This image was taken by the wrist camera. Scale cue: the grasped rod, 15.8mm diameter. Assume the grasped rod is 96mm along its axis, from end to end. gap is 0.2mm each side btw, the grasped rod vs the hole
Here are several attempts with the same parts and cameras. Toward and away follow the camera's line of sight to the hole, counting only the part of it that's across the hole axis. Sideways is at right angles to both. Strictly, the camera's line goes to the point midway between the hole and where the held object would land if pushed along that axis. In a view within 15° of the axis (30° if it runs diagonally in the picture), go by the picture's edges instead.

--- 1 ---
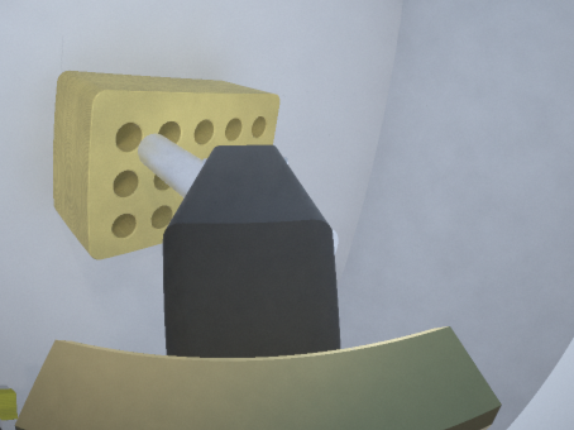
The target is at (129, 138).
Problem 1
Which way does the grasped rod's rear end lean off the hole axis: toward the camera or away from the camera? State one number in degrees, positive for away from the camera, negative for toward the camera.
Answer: -9
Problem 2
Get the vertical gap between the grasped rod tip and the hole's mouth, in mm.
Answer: 28.0 mm

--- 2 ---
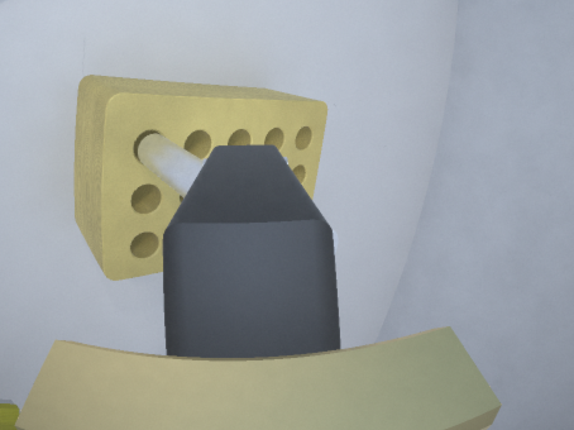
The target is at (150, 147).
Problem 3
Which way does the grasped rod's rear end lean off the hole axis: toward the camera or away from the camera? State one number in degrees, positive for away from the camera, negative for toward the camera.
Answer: 0
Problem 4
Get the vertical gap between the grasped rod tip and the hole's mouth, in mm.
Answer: 3.6 mm

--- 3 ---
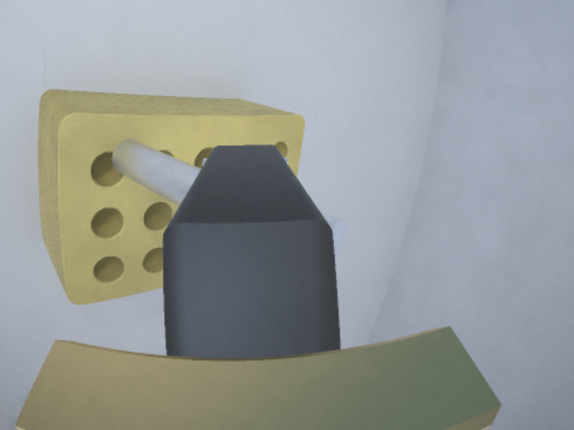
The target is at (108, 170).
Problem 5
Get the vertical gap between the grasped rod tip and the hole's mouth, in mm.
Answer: 2.6 mm

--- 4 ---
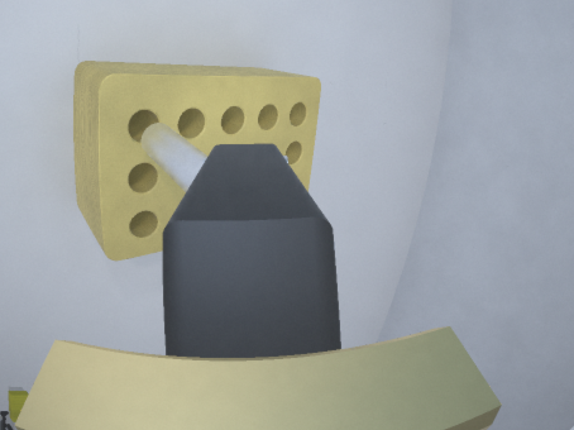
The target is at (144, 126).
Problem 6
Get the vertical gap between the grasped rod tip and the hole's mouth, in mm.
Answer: 11.0 mm

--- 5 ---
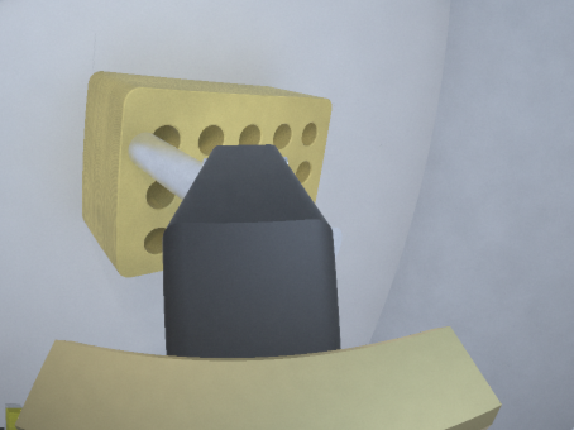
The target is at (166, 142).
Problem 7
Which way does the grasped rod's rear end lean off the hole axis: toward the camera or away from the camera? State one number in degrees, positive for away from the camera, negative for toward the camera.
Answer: 3
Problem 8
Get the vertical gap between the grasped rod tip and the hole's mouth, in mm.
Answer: 1.2 mm

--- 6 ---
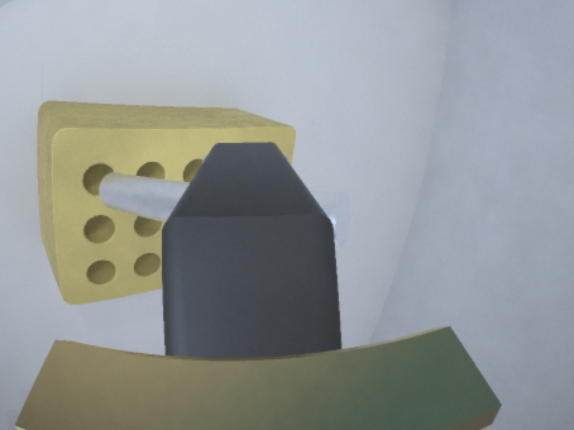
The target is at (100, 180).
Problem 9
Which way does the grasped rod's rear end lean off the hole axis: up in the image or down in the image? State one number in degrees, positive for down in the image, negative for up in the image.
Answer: -10
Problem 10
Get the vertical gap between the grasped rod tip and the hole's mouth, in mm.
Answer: 16.0 mm

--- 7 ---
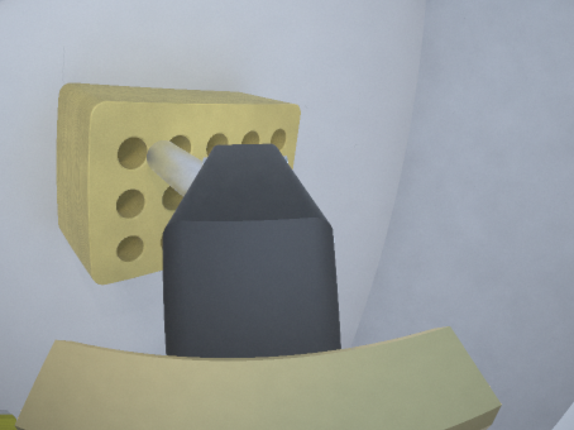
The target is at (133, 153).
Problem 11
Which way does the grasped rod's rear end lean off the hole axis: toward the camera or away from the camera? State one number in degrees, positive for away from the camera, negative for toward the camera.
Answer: -9
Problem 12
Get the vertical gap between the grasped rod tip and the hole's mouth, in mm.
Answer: 11.8 mm

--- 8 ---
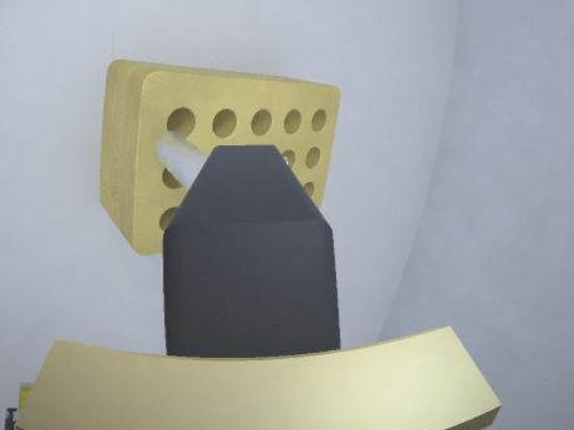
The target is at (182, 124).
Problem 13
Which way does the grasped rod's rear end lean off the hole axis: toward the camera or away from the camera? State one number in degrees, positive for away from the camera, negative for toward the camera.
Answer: -6
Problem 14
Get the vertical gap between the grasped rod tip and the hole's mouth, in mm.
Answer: 7.5 mm
